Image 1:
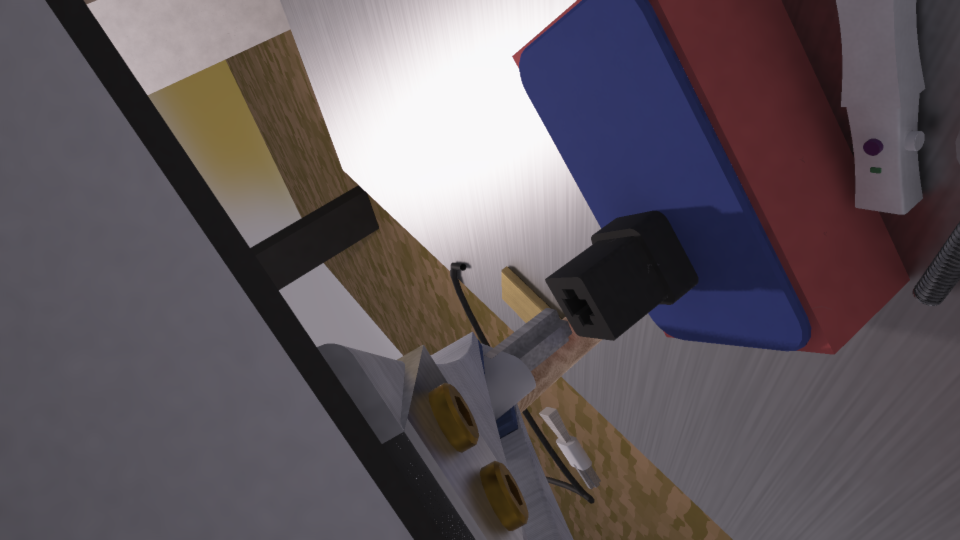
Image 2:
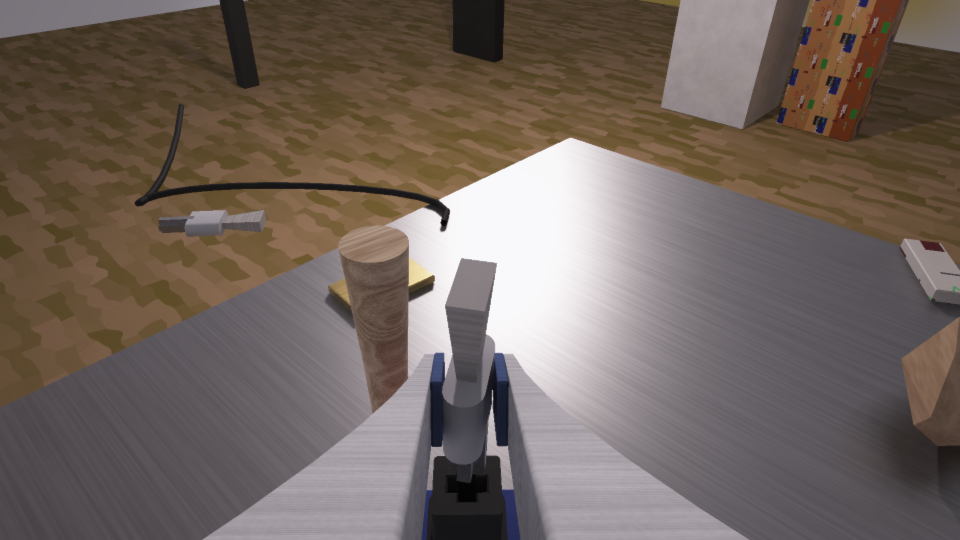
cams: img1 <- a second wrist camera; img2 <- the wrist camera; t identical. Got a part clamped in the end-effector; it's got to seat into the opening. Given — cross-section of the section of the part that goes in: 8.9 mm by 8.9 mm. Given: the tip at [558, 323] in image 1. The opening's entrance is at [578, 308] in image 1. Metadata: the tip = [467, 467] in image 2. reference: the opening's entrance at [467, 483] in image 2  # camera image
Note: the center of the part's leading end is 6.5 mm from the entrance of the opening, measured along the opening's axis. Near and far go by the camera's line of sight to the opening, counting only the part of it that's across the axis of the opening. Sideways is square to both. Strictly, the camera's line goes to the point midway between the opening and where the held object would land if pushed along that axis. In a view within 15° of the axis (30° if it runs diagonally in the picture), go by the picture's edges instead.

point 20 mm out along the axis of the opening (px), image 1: [515, 356]
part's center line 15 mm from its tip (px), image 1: [512, 359]
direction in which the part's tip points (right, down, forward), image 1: [0.76, -0.52, 0.40]
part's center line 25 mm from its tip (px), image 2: [468, 402]
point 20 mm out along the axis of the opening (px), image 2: [467, 430]
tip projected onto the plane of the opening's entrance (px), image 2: [467, 483]
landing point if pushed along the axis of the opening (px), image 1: [578, 308]

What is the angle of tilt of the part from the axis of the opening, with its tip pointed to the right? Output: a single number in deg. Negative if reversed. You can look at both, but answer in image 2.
-0.9

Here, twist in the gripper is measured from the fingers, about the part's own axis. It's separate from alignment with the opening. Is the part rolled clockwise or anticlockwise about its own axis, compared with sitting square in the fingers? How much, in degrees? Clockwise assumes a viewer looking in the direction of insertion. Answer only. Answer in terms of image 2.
11.4° clockwise

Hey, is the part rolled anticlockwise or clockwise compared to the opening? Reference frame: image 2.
clockwise

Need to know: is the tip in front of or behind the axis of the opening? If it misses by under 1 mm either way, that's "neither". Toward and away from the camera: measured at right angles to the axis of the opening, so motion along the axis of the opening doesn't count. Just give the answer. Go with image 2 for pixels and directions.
neither

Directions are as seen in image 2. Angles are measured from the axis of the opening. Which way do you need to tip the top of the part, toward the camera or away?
away

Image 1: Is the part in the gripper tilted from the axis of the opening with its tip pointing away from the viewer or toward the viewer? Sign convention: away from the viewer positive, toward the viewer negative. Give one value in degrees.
+4.3
